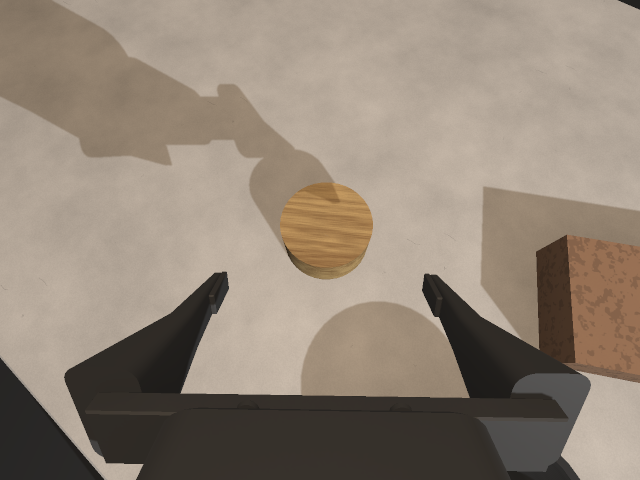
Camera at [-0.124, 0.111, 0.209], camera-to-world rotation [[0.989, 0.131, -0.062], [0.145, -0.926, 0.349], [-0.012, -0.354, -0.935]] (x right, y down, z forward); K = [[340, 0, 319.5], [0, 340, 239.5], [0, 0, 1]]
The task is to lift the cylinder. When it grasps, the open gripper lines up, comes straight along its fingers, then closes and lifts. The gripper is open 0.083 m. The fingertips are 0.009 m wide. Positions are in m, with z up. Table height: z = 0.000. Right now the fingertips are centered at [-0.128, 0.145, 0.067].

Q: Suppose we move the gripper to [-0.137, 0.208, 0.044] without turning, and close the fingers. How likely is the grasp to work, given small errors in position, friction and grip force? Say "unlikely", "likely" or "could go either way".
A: unlikely

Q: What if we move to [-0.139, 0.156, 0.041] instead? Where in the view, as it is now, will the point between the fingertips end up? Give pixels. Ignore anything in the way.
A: [307, 269]

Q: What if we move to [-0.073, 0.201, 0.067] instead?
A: [456, 183]
